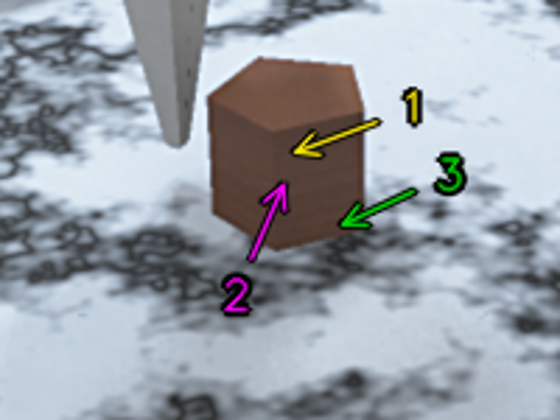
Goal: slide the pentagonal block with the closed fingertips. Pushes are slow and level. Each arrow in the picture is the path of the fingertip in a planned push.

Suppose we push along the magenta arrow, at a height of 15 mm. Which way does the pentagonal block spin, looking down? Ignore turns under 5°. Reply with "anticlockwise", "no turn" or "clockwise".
no turn
